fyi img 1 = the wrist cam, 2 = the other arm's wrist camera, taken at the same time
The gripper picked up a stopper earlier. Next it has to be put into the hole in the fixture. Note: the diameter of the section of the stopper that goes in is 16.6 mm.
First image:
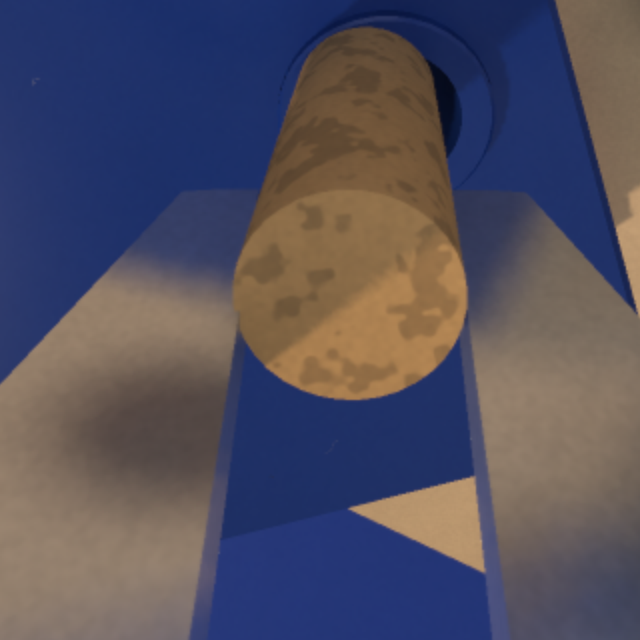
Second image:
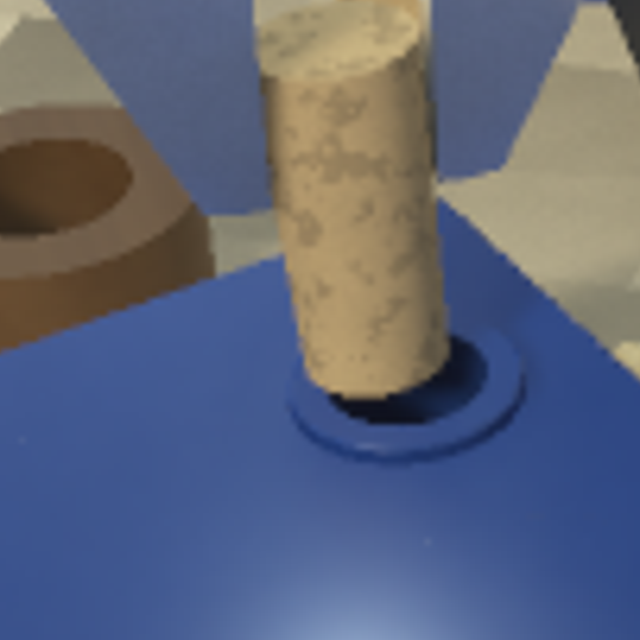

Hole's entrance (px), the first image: [386, 119]
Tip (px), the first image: [365, 92]
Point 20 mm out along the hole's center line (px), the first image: [390, 221]
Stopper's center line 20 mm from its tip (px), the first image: [358, 180]
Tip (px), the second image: [377, 355]
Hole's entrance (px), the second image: [406, 376]
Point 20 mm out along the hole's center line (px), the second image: [391, 217]
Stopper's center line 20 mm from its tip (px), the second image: [353, 192]
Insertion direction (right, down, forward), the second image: [0.04, 0.87, 0.50]
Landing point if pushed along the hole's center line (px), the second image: [377, 360]
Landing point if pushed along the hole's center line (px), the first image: [365, 89]
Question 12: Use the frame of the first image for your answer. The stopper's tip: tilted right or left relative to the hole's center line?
Right
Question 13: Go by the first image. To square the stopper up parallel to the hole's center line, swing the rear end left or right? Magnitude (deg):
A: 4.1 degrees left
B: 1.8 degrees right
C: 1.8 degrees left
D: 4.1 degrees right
B
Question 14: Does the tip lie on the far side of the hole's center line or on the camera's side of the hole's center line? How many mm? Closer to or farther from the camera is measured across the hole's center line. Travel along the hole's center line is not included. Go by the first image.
3.8 mm to the camera's side
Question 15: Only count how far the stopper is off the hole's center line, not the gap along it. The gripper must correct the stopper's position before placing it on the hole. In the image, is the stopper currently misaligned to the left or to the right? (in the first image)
To the left
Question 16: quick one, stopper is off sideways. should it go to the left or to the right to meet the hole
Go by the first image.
to the right
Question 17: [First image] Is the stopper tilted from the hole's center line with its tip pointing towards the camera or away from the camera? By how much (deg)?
3.2 degrees away
